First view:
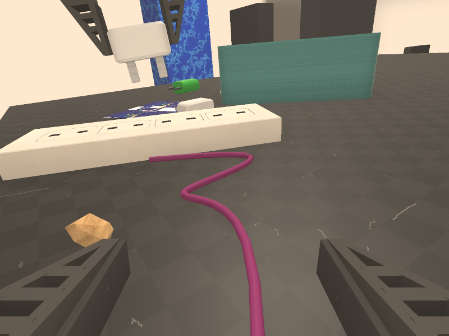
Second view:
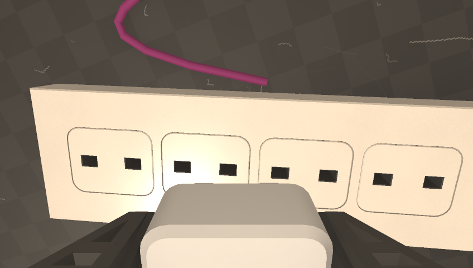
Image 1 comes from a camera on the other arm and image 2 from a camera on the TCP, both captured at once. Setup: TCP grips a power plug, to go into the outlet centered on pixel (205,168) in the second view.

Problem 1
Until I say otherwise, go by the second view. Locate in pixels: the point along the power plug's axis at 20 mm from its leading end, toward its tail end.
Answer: [236, 222]

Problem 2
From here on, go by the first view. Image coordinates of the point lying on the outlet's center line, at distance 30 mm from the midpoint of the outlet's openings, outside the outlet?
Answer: [173, 85]

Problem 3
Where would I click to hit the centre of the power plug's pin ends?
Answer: [150, 79]

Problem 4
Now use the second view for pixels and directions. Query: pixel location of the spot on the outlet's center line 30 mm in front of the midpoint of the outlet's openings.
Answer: [190, 198]

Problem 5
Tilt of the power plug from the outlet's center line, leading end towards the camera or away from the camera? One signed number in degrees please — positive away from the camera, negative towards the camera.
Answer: -1

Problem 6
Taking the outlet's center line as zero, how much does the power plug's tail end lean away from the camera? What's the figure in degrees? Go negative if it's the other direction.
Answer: 1

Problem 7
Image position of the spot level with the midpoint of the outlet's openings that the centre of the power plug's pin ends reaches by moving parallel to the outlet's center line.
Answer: [243, 152]

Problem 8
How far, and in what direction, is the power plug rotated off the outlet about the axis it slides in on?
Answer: 2 degrees counterclockwise

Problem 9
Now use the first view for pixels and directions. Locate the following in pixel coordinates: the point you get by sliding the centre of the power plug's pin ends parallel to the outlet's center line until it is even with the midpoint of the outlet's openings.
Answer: [158, 124]

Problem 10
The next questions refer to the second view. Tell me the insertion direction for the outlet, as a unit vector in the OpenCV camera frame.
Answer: [0.09, -0.26, 0.96]

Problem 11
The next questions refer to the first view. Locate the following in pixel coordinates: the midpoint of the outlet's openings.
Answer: [178, 119]

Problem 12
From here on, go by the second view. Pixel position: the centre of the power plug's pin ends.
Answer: [236, 187]

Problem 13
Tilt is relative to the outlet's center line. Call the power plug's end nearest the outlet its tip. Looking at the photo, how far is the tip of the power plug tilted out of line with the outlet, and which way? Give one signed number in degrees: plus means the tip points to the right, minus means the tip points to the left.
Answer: -5°

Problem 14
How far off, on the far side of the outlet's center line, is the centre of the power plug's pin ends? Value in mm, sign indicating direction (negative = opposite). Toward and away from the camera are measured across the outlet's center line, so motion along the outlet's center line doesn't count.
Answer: -14.0

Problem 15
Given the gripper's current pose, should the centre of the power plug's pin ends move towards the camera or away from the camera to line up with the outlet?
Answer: away

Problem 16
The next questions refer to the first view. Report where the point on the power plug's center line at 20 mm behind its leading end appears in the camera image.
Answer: [143, 53]

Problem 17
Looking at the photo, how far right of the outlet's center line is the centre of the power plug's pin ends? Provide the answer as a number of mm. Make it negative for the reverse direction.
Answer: -18.1
